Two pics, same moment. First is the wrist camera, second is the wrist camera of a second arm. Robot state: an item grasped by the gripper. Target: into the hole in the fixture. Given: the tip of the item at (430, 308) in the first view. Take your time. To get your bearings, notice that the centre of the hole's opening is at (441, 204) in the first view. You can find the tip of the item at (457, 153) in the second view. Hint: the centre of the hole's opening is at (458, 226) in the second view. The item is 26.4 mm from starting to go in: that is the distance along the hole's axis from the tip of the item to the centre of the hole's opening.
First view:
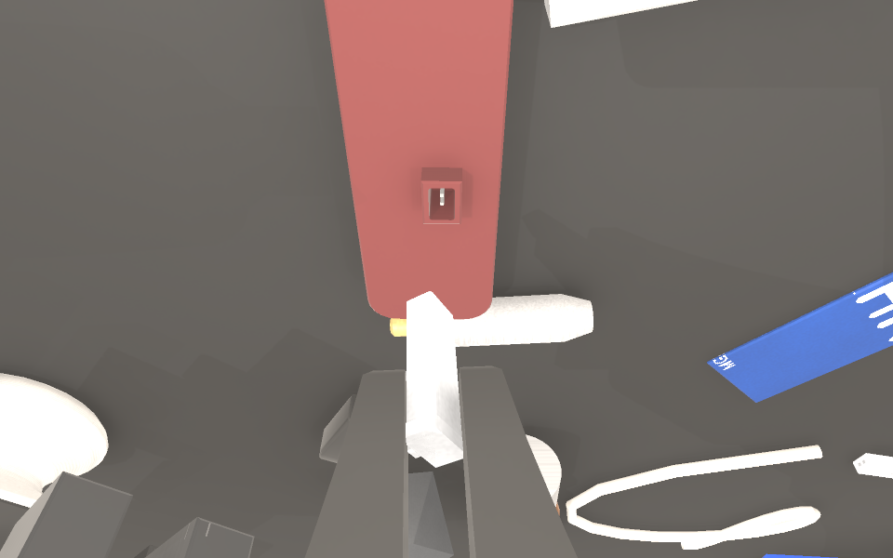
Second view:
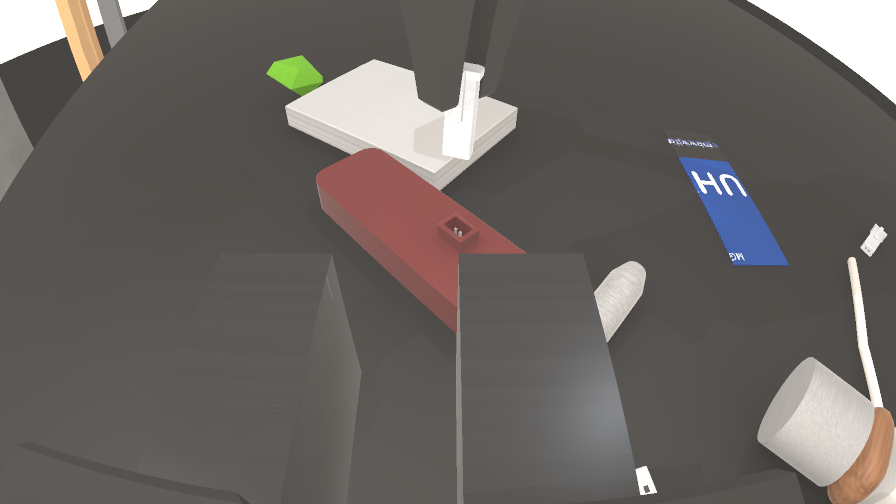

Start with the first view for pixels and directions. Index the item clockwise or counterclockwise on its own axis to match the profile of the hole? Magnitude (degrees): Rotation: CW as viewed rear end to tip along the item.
Clockwise, 30°
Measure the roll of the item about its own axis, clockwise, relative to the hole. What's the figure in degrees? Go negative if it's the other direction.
-30
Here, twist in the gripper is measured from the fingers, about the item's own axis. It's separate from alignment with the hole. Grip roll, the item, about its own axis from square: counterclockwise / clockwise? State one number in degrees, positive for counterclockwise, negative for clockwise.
+30
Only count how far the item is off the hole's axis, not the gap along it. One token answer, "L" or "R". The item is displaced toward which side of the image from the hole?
L
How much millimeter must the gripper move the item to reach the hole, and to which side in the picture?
1.2 mm to the right
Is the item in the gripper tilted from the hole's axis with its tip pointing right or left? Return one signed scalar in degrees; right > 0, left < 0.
-4
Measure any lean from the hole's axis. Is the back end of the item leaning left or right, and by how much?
Right, 4°
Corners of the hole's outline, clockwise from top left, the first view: (428, 188), (455, 188), (454, 220), (429, 220)
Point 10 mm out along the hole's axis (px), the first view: (440, 239)
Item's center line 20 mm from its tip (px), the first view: (434, 420)
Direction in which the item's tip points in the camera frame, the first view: [-0.05, -0.69, 0.72]
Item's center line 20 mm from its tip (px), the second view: (463, 82)
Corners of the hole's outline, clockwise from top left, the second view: (443, 224), (455, 216), (473, 229), (460, 237)
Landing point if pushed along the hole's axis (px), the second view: (454, 228)
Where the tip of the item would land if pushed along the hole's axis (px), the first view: (435, 203)
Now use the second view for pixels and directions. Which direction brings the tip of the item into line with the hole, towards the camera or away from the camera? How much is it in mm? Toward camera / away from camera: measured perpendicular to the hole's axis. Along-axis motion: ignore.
Away, 0.7 mm
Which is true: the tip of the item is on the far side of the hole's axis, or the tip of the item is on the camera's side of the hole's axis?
Camera's side
